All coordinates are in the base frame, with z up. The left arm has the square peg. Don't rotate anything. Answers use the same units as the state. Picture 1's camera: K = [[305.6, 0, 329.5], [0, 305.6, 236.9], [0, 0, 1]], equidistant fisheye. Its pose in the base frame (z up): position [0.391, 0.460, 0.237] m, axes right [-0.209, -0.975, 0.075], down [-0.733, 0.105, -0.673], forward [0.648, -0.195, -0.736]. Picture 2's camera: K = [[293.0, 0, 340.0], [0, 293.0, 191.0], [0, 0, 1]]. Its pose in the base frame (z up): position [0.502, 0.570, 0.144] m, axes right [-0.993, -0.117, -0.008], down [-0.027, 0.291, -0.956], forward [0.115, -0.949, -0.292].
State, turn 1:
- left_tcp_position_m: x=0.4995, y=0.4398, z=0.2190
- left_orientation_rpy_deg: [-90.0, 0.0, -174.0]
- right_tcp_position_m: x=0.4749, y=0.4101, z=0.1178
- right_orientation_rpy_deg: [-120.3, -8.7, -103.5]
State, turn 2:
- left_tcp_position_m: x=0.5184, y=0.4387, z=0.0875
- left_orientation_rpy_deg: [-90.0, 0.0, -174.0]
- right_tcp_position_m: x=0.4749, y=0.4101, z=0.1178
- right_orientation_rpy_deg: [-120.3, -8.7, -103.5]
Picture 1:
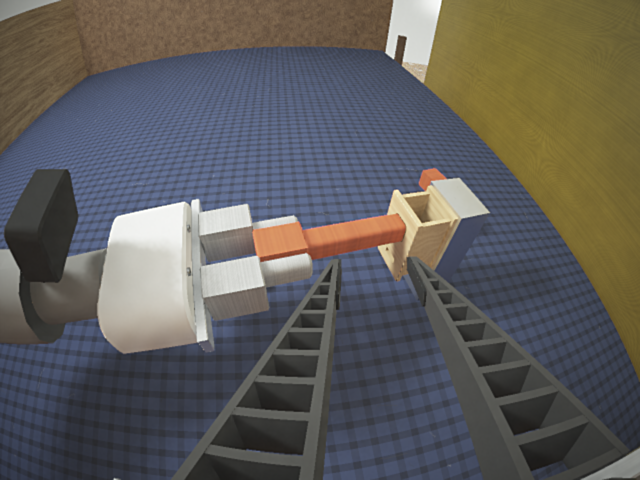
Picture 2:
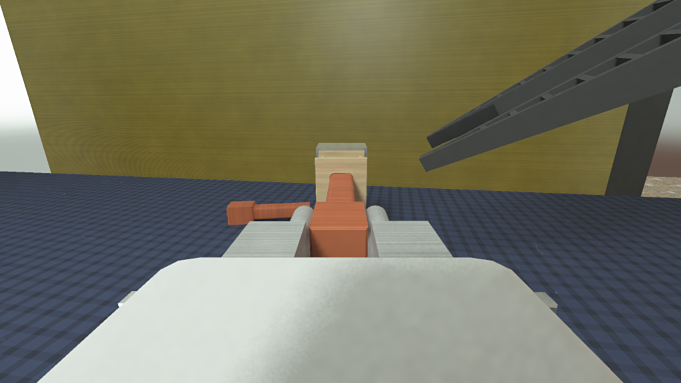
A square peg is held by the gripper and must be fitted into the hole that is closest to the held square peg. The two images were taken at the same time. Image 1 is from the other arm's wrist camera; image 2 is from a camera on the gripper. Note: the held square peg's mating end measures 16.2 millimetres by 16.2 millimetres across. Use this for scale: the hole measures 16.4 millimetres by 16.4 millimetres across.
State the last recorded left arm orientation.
[-90.0, 0.0, -174.0]
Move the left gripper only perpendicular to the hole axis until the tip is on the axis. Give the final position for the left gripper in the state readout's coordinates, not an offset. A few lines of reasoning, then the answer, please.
Now at x=0.5184, y=0.4387, z=0.0875
Move by x=0.0000, y=0.0000, z=-0.0001
x: 0.5184 + 0.0000 = 0.5184
y: 0.4387 + 0.0000 = 0.4387
z: 0.0875 - 0.0001 = 0.0874
Answer: x=0.5184, y=0.4387, z=0.0874
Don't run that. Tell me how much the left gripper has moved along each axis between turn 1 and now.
x=0.0189, y=-0.0011, z=-0.1315
